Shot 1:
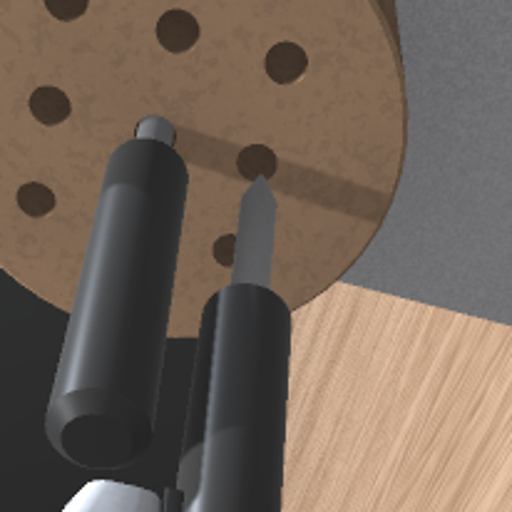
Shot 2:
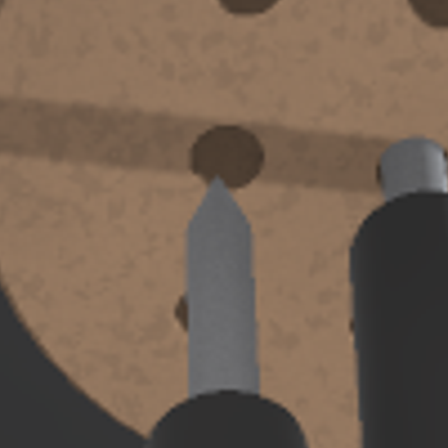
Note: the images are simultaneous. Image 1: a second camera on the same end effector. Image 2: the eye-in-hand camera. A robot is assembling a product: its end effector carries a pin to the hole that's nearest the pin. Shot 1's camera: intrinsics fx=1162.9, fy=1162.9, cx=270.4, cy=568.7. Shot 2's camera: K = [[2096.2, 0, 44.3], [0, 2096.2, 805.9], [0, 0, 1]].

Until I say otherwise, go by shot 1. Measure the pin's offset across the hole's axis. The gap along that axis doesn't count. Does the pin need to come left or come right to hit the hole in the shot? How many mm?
Left, 0.8 mm
